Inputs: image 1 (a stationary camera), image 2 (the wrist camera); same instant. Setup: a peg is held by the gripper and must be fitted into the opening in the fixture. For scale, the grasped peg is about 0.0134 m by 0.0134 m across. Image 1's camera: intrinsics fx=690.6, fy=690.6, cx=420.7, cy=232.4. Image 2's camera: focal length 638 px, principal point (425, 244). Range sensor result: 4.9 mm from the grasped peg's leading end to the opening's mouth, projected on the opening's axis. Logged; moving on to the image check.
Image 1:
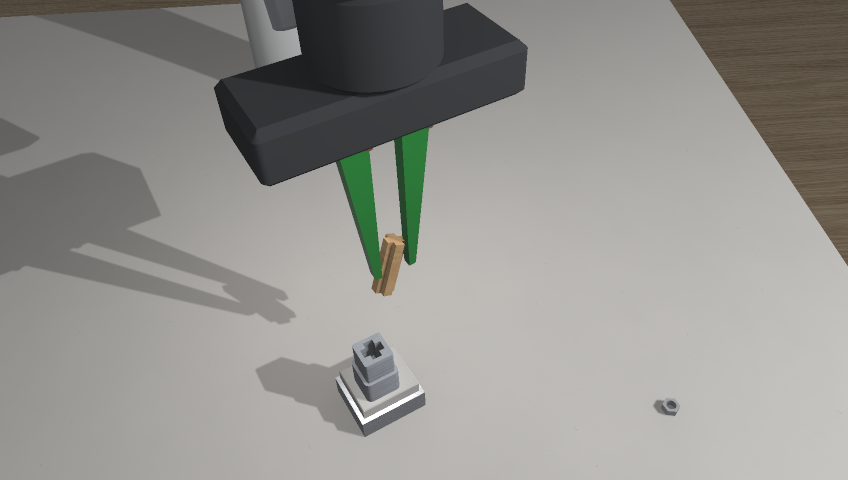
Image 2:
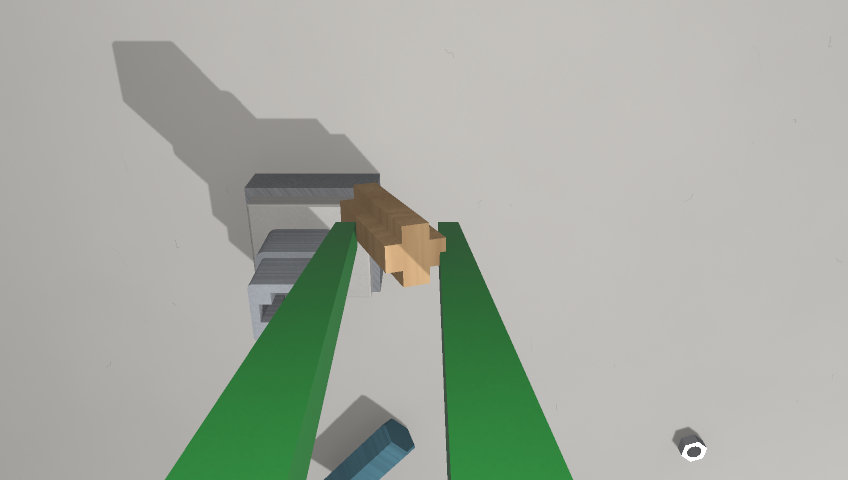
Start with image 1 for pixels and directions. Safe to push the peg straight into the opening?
No. Swing the peg's back end 17° to the left and 14° nearer to the camera, pivoting on its leading end. Shift the peg 10.9 mm to the left and 41.5 mm nearer to the camera. Then guide it straight in.

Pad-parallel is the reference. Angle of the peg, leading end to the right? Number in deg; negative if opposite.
-21
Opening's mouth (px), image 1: (372, 349)
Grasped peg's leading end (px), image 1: (382, 289)
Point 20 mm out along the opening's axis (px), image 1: (369, 329)
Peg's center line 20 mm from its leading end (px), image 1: (389, 263)
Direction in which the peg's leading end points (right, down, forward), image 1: [-0.23, 0.85, 0.47]
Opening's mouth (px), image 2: (283, 313)
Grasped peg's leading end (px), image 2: (365, 208)
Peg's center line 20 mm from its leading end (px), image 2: (389, 230)
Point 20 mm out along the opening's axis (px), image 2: (267, 353)
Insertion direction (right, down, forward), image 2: [0.00, -0.42, 0.91]
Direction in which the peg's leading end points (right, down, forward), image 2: [-0.36, -0.30, 0.88]
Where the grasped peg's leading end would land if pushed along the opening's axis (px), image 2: (367, 202)
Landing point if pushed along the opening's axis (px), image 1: (383, 294)
